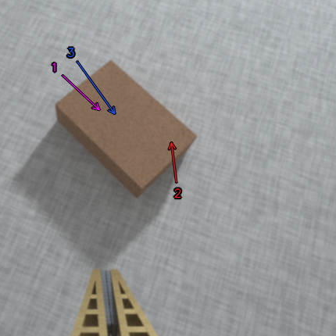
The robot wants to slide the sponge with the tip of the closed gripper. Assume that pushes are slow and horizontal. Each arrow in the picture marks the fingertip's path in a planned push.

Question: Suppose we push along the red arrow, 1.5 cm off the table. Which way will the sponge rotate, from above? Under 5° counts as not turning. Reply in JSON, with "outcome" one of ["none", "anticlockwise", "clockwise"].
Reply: {"outcome": "anticlockwise"}
